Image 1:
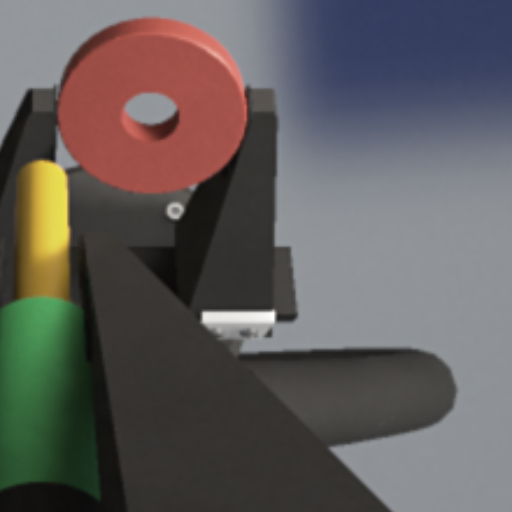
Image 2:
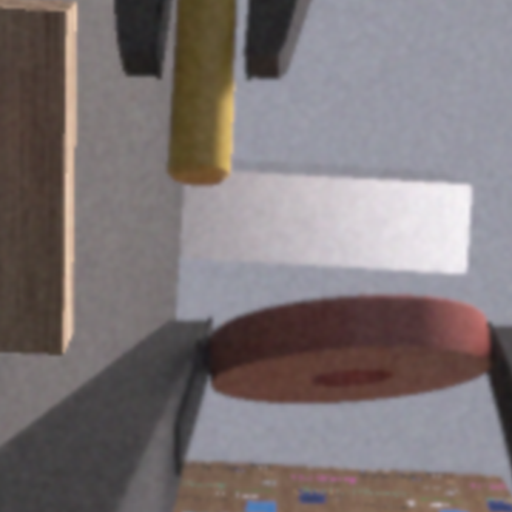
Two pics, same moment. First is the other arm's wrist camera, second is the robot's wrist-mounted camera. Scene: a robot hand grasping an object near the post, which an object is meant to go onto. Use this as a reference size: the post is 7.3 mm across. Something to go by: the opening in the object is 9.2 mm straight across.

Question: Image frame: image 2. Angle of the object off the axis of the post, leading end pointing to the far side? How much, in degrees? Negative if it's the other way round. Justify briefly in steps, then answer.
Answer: If it were straight, the object would be seen about 80° from end-on
It's seen about 77° from end-on
Its tail end leans 80 - 77 = 3° to the near side, so its leading end points to the far side
Answer: 3
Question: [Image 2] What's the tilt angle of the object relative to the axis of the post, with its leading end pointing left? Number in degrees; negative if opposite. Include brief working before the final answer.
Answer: Leading end at (347, 329)
10 mm back along its center line: (354, 421)
If it were straight, that would be at (346, 422)
The difference has a component of 7.8 px right
At about 9.29 px/mm, that's 7.8 / 9.29 = 0.8 mm
Its tail end leans asin(0.8 / 10) = 5° that way, so its leading end points left
Answer: 5
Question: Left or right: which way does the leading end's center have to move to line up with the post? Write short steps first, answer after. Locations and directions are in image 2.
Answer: Leading end at (347, 329), post at (198, 179)
Gap along the axis ≈ 17.4 mm
Pushed straight on, it lands at (350, 178)
Its miss has a component of 152.0 px right
Scale that way ≈ 8.74 px/mm
Offset = 152.0 / 8.74 = 17.4 mm
Answer: left
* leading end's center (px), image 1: (150, 117)
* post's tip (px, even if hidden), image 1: (41, 177)
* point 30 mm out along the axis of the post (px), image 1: (41, 69)
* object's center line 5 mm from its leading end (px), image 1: (150, 101)
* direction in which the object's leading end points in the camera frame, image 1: [-0.09, 0.51, -0.86]
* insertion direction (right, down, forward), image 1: [0.00, 0.56, -0.83]
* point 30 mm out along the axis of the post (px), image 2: (183, 445)
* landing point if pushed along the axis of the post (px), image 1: (160, 184)
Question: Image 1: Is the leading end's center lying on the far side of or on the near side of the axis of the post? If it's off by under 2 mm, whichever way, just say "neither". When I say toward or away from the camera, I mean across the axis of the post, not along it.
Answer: far side
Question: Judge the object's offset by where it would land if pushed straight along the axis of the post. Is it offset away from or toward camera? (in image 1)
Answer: Away
